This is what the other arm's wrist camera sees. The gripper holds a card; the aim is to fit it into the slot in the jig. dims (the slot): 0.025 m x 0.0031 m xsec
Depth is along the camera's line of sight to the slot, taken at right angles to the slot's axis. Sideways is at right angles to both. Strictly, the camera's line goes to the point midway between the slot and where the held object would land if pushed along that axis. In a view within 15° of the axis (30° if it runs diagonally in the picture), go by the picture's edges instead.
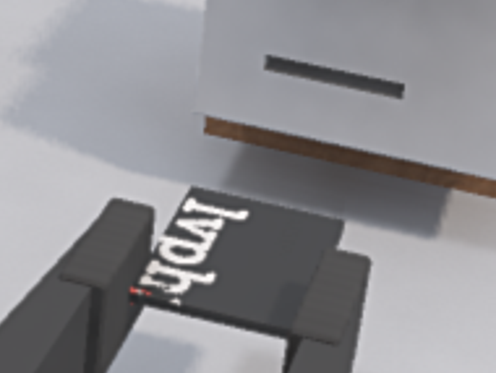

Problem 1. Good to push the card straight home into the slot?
Yes. It's lined up and straight, so guide it straight in.

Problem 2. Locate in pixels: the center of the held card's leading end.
(267, 208)

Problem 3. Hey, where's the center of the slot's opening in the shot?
(333, 77)

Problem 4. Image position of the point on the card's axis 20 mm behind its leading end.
(234, 273)

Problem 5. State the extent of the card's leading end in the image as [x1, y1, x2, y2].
[190, 185, 345, 231]

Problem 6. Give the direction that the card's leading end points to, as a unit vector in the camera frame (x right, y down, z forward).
[0.23, -0.41, 0.88]

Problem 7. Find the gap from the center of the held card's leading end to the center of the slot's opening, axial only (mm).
50.2 mm

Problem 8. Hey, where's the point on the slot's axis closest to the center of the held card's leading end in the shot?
(266, 209)

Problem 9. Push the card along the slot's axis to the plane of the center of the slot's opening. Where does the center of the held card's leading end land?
(334, 75)
